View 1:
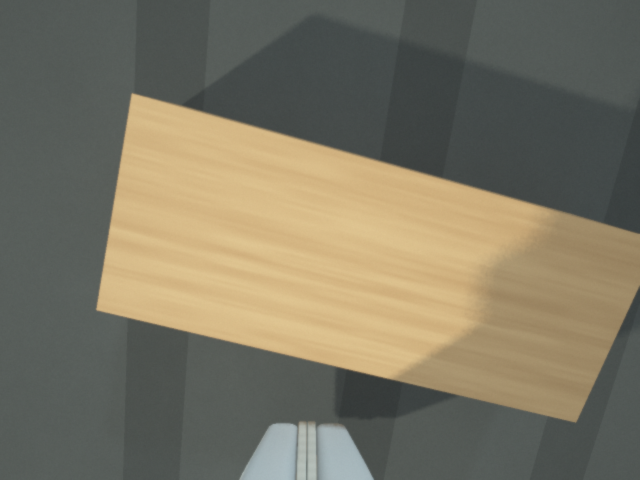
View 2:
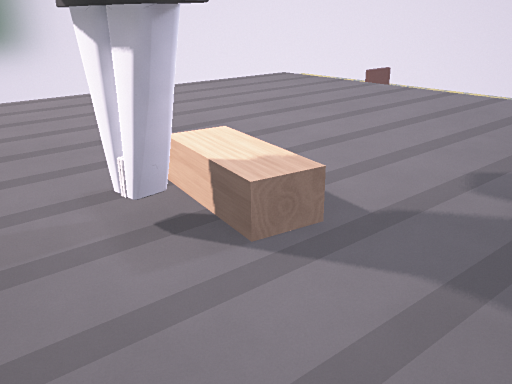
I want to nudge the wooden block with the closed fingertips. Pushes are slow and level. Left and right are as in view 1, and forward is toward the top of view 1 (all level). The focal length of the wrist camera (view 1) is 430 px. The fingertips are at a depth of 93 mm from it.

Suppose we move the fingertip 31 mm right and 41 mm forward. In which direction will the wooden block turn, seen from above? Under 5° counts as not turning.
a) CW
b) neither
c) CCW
c

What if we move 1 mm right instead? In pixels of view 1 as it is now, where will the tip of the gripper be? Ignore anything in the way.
(312, 454)

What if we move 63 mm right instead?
(592, 448)
